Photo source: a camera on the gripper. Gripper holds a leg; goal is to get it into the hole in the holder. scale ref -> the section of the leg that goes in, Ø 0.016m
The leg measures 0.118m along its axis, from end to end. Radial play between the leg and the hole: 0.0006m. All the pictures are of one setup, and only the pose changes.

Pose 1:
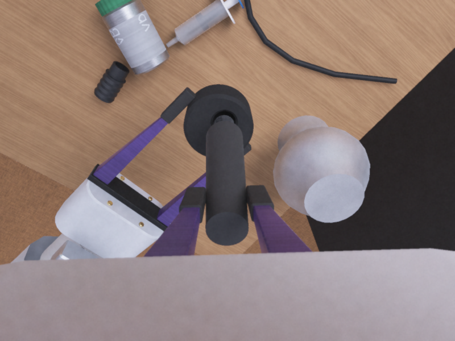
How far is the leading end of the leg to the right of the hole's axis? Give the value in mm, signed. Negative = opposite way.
0
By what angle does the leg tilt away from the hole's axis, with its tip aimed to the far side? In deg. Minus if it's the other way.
1
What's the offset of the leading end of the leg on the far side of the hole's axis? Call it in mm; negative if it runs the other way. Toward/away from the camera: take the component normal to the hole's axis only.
0
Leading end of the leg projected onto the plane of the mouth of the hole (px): [224, 123]
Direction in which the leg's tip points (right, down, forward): [-0.01, -0.50, 0.87]

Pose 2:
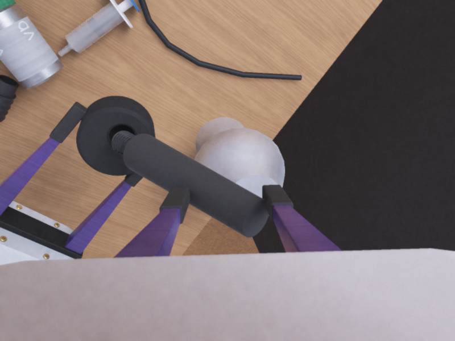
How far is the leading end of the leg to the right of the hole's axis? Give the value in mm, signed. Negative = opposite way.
0
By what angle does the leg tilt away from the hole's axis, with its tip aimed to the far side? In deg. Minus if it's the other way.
9
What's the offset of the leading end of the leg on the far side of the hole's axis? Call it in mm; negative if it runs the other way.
0
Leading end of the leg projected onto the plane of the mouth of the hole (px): [122, 136]
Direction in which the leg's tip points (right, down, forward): [-0.70, -0.35, 0.62]
